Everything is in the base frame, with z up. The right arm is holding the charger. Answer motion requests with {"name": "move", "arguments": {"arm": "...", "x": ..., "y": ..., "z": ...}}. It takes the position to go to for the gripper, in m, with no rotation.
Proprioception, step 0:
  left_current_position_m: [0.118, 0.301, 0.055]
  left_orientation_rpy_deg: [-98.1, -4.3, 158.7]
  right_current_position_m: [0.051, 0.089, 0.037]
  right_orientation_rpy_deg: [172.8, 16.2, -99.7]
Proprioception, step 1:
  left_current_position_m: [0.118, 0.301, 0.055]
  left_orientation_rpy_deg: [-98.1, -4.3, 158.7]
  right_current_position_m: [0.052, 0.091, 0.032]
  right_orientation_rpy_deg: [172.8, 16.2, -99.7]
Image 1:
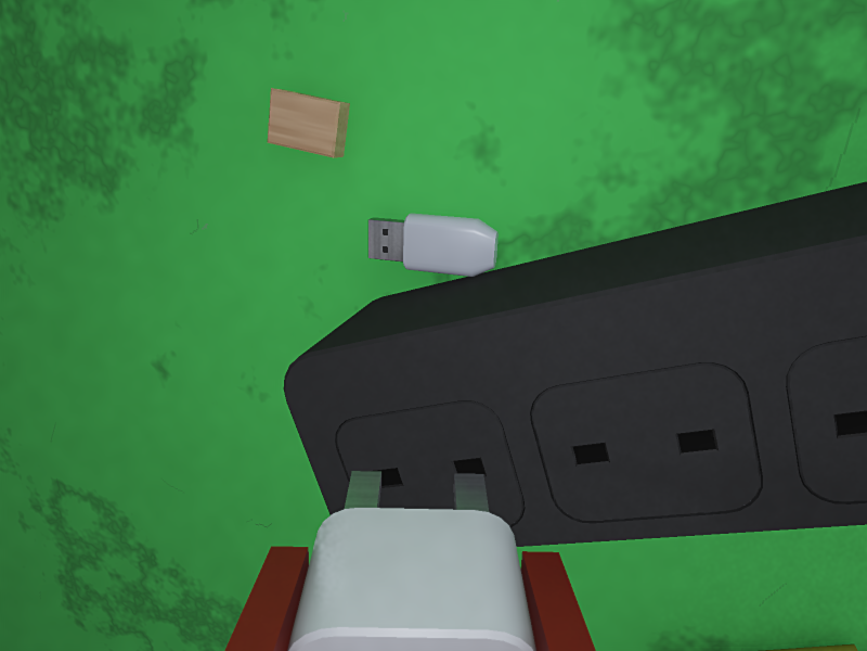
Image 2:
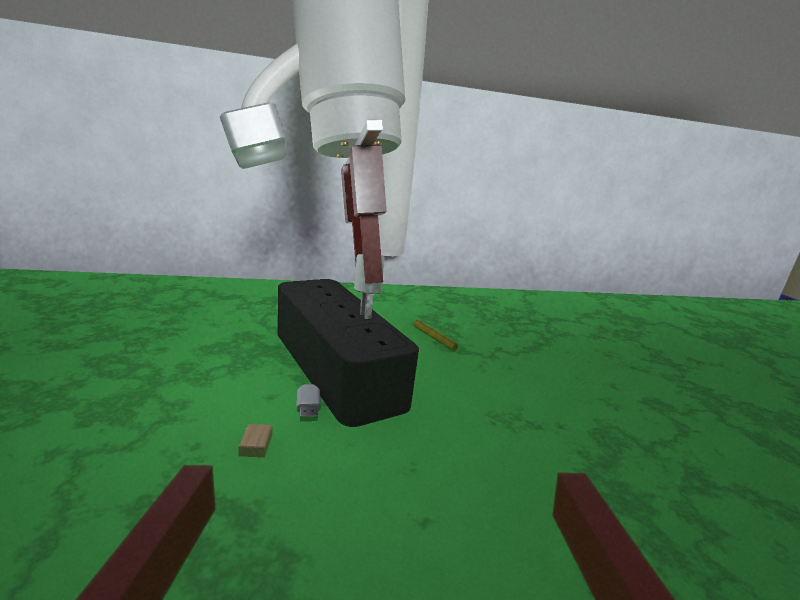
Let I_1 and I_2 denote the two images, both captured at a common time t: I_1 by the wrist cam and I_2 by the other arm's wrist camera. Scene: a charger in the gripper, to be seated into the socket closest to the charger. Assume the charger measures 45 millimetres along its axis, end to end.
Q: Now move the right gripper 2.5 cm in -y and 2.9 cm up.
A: {"name": "move", "arguments": {"arm": "right", "x": 0.052, "y": 0.066, "z": 0.061}}
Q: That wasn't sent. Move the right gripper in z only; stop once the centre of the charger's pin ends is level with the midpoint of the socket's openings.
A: {"name": "move", "arguments": {"arm": "right", "x": 0.052, "y": 0.091, "z": 0.017}}
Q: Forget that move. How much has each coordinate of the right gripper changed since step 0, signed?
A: [0.001, 0.002, -0.005]
